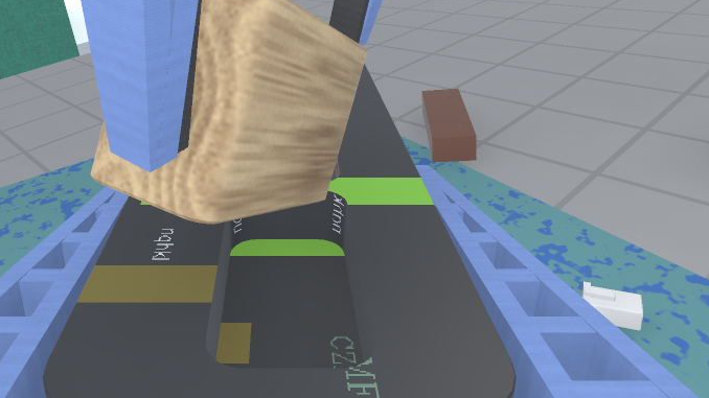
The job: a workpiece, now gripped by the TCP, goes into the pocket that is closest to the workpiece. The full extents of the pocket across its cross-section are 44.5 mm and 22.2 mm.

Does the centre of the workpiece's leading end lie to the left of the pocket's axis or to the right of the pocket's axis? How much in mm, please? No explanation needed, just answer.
9.5 mm left
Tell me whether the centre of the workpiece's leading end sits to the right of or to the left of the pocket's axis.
Left
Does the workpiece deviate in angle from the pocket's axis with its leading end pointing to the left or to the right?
Left
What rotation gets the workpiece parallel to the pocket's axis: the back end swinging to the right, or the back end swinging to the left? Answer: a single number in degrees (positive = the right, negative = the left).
-16
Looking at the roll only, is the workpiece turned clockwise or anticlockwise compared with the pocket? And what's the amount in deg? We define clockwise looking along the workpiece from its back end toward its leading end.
28° clockwise
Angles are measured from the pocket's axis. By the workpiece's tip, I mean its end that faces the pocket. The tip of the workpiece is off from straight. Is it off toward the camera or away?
toward
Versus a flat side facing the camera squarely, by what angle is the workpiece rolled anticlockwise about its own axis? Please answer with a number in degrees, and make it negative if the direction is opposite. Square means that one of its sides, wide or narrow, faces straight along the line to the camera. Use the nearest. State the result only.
-28
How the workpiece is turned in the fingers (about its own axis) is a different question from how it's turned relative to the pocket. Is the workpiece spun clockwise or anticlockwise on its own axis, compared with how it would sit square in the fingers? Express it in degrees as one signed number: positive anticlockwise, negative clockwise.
1
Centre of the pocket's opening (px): [289, 258]
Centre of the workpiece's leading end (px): [226, 190]
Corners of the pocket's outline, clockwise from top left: [230, 189], [344, 189], [383, 368], [200, 368]
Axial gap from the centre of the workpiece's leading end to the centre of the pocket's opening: 12.4 mm
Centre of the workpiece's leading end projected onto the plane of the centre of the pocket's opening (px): [229, 259]
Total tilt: 24°
